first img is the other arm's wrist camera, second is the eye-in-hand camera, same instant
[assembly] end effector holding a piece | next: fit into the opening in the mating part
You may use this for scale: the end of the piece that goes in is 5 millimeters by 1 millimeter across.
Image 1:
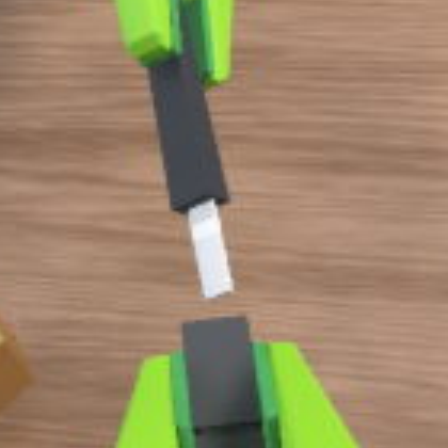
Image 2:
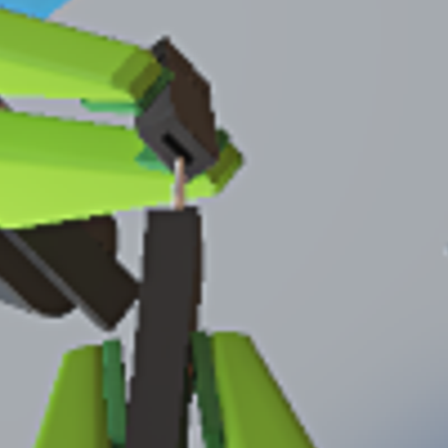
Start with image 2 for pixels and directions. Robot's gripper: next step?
Swing the piece's tail end 5° to the right, pivoting on its tip. Twist it 34° anticlockwise, as seen from its tail end. Shift the piece 1.4 mm toward the viewer. Then slide it straight in.
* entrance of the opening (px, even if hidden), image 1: (214, 324)
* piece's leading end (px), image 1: (219, 295)
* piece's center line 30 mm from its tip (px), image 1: (183, 120)
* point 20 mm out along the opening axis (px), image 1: (199, 203)
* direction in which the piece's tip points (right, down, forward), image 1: [0.16, 0.87, -0.46]
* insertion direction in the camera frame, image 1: [0.08, 0.86, -0.51]
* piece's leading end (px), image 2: (181, 174)
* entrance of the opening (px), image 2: (178, 149)
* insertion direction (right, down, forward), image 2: [0.06, -0.42, 0.91]
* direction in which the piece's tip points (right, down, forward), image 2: [0.15, -0.40, 0.90]
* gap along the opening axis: 4.2 mm
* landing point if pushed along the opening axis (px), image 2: (179, 158)
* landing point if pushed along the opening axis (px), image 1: (222, 321)
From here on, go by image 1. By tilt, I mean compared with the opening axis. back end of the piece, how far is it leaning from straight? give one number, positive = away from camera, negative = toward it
-3°
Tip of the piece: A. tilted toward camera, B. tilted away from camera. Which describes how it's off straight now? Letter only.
B
